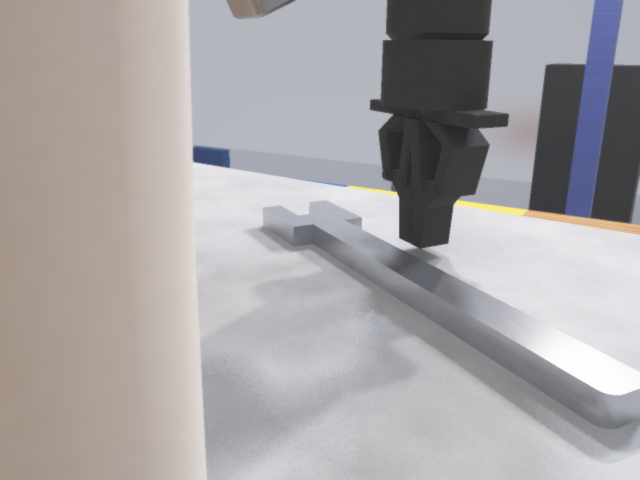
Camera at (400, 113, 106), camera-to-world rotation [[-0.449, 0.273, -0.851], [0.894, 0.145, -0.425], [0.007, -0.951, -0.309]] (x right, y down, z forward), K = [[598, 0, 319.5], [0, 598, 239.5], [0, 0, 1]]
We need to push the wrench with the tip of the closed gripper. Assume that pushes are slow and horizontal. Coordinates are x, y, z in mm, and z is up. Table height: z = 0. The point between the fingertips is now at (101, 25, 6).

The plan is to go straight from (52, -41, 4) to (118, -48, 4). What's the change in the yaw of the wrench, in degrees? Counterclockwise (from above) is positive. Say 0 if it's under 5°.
20
